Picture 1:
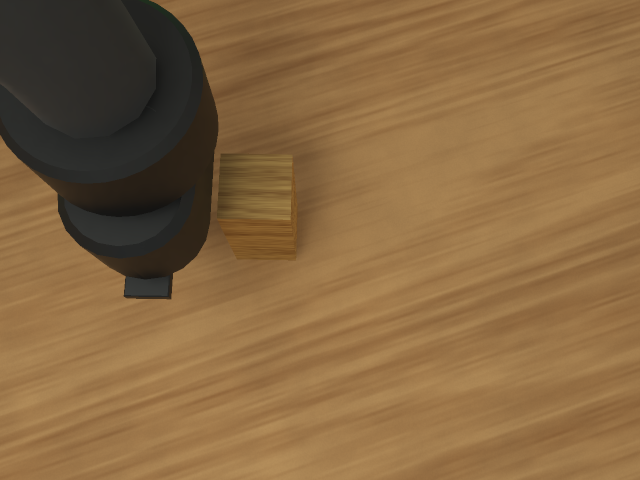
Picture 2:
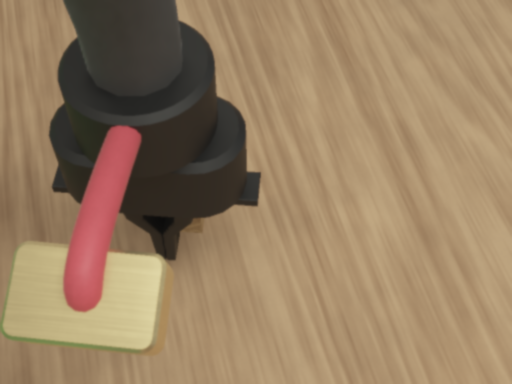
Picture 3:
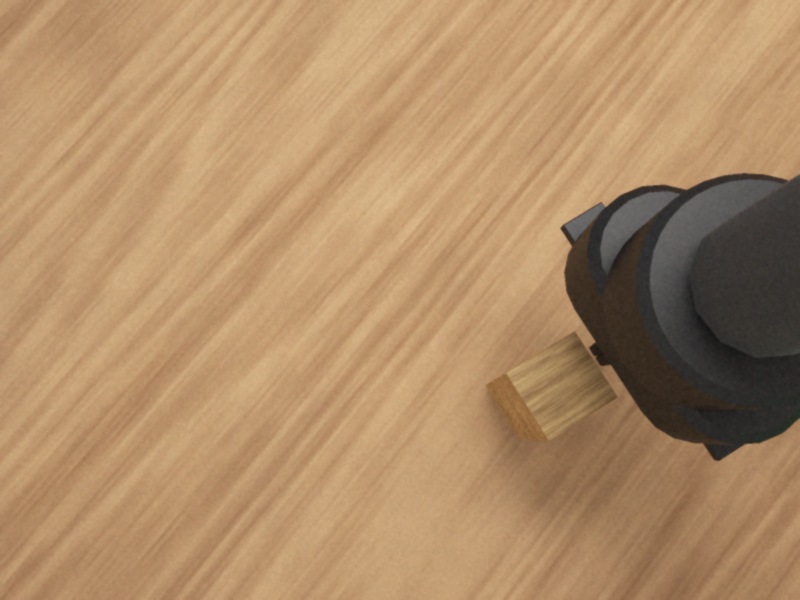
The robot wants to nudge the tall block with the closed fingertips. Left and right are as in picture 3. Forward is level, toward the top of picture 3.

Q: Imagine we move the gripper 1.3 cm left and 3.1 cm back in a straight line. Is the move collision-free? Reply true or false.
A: false
